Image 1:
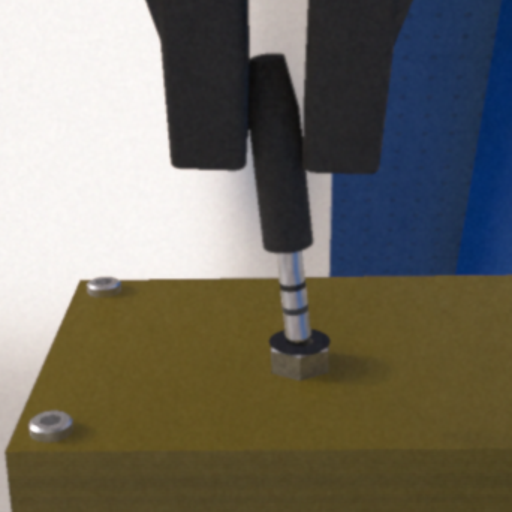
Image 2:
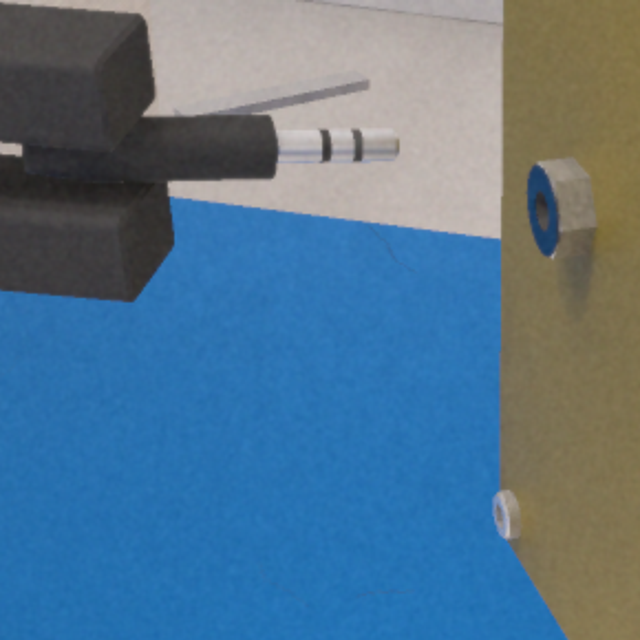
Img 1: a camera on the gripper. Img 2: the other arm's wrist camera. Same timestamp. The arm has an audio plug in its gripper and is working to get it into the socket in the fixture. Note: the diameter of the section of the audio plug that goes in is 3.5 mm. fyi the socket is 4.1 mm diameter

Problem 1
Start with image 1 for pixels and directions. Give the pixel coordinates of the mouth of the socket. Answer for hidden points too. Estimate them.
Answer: (299, 341)
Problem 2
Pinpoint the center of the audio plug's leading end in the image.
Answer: (298, 337)
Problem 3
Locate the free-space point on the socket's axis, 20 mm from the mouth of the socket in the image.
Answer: (298, 220)
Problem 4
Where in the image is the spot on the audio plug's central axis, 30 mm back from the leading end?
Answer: (275, 129)
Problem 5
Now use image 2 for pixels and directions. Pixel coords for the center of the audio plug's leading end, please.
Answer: (396, 144)
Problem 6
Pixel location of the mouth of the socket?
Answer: (542, 210)
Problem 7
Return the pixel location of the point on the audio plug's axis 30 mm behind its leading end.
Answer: (118, 149)
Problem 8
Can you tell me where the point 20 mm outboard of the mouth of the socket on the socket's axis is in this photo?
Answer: (357, 233)
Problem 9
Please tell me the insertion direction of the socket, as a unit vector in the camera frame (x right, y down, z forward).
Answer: [0.92, -0.18, 0.36]
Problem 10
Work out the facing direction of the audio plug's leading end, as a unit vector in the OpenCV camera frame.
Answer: [0.91, -0.10, 0.40]
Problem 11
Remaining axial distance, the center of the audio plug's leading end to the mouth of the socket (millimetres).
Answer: 10 mm
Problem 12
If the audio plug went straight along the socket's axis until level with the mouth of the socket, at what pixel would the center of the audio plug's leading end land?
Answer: (483, 135)
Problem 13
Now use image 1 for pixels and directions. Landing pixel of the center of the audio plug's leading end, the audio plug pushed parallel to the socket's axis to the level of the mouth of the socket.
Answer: (299, 402)
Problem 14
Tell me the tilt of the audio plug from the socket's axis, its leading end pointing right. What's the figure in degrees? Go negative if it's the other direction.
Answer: +5
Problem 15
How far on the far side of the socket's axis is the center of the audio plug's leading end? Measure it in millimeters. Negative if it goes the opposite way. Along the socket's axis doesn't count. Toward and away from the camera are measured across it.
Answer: -20
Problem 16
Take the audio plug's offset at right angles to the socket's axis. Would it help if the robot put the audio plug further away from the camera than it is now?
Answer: Yes
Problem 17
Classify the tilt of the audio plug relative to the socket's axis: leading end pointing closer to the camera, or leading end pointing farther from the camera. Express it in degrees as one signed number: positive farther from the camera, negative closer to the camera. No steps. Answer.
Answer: +1
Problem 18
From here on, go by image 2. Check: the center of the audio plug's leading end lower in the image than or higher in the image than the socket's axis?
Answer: Higher
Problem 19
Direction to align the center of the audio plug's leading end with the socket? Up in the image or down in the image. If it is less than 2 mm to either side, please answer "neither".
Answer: Down
